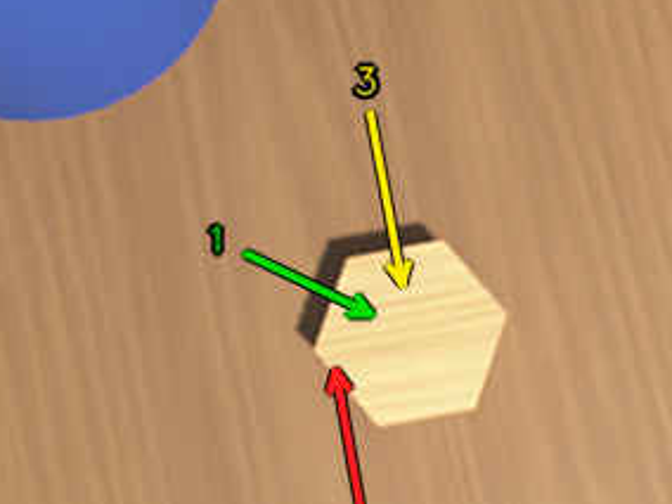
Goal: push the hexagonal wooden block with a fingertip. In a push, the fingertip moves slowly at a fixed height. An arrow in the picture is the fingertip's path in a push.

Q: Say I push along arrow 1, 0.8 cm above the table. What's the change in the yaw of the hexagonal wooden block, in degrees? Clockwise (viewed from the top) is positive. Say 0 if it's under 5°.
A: 0
